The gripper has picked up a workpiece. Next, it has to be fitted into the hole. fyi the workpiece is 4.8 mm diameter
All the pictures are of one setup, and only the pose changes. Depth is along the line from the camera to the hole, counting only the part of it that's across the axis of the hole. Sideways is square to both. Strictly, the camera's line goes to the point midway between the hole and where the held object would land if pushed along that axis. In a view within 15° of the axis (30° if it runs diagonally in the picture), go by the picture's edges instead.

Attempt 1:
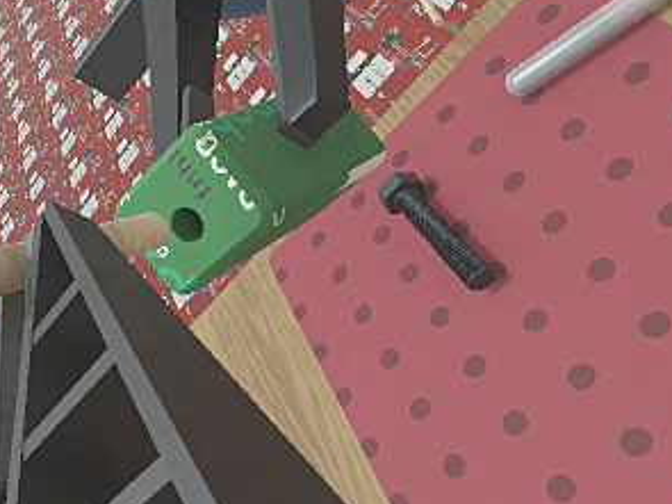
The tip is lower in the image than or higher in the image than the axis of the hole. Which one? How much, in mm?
Higher, 1.4 mm
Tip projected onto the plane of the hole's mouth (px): [189, 213]

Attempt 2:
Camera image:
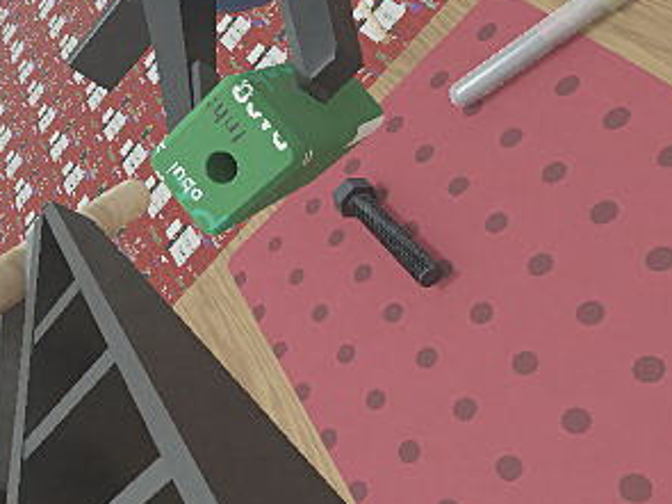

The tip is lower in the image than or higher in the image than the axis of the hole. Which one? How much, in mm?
Higher, 1.0 mm
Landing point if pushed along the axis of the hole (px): [216, 162]

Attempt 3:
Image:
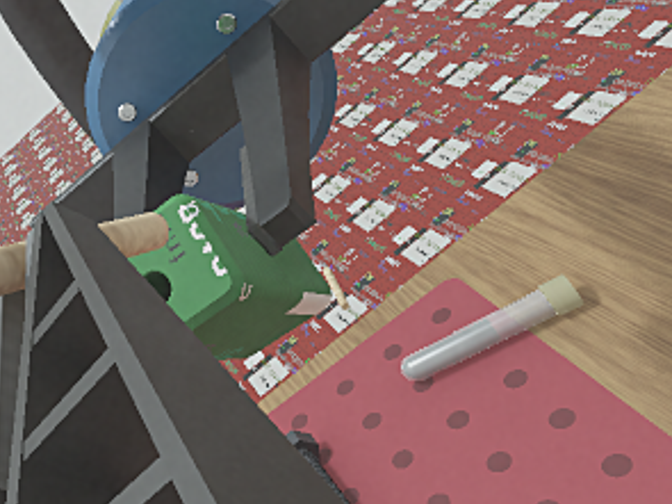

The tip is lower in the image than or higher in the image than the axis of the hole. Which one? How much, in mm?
Higher, 7.6 mm
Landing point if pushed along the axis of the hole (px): [183, 237]

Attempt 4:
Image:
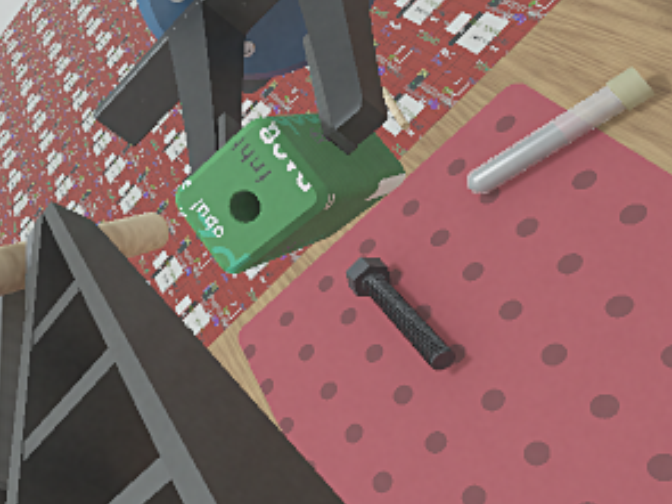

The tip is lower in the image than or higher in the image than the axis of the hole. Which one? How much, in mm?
0.0 mm
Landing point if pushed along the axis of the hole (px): [244, 207]

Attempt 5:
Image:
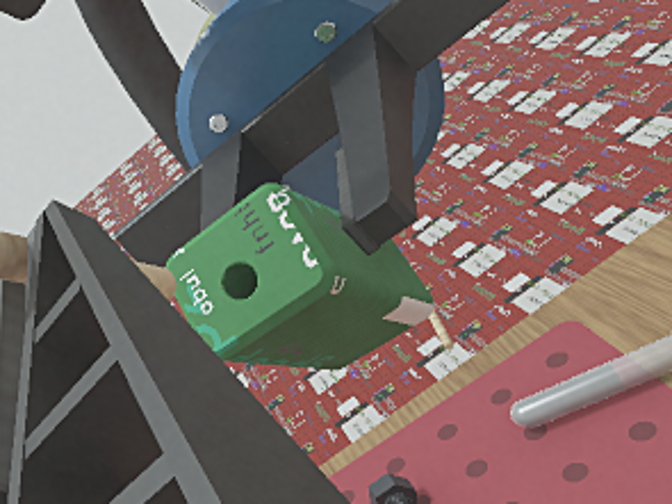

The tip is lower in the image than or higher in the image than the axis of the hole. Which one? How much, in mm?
Lower, 2.8 mm
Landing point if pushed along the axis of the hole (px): [204, 295]

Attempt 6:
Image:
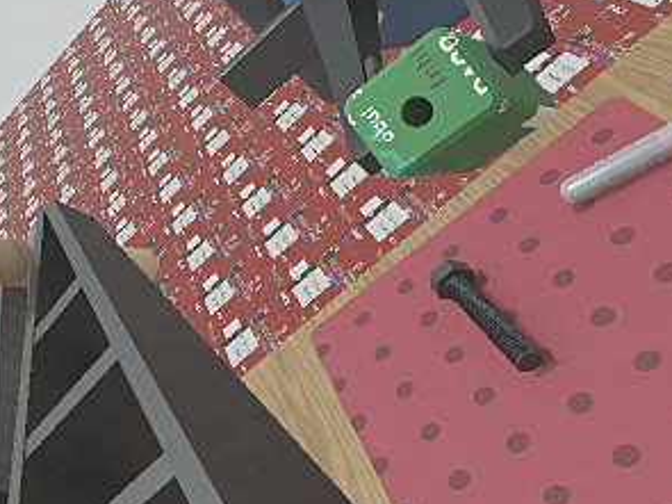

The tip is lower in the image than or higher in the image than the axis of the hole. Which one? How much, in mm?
Lower, 20.1 mm
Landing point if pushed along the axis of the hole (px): [324, 234]

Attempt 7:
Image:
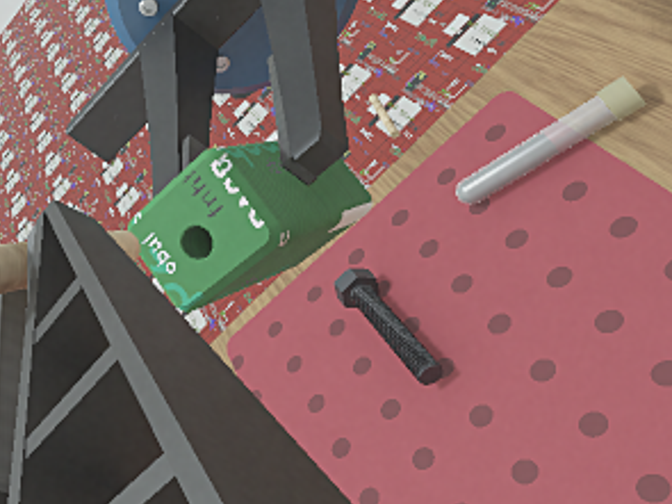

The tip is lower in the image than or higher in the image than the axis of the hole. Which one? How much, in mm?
Higher, 2.1 mm
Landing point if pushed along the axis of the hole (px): [184, 231]

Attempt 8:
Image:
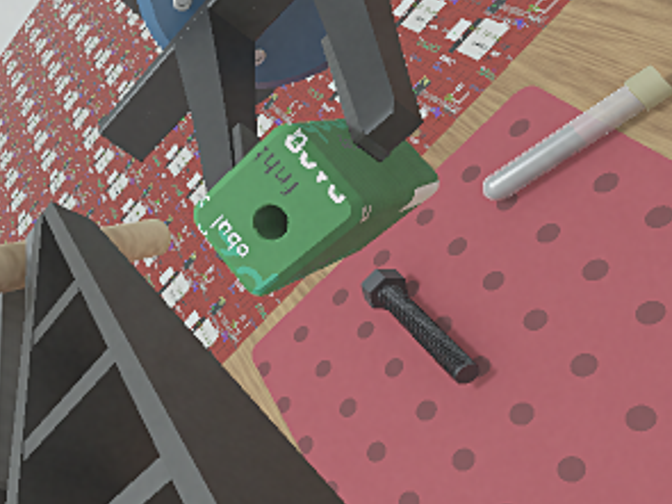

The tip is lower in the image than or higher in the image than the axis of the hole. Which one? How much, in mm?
Higher, 2.4 mm
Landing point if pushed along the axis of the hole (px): [222, 218]
